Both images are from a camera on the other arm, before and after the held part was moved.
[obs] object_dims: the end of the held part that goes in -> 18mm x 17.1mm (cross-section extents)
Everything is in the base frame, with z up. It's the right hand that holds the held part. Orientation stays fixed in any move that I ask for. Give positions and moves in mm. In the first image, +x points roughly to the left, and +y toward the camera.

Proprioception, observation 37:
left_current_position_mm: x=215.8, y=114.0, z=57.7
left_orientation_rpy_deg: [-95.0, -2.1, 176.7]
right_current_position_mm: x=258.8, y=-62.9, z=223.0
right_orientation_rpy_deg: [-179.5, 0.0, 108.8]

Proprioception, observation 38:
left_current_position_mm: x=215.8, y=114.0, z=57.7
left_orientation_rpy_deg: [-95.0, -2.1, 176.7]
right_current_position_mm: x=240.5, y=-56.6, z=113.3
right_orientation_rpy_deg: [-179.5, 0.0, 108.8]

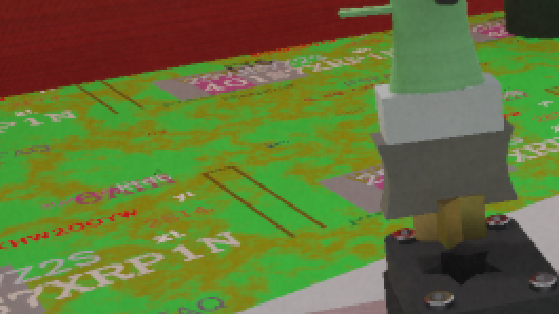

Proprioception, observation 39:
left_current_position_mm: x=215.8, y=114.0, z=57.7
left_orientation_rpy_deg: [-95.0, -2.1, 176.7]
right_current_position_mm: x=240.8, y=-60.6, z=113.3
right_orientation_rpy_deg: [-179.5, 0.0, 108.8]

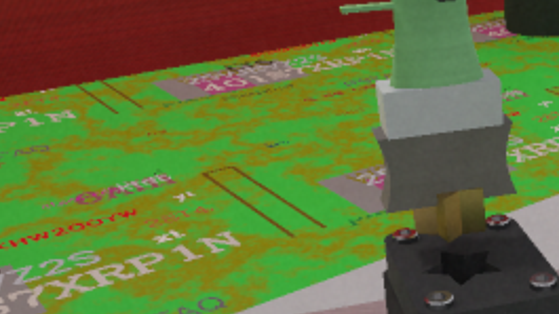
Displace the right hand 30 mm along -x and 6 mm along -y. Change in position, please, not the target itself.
x=-30.0, y=-6.0, z=0.0
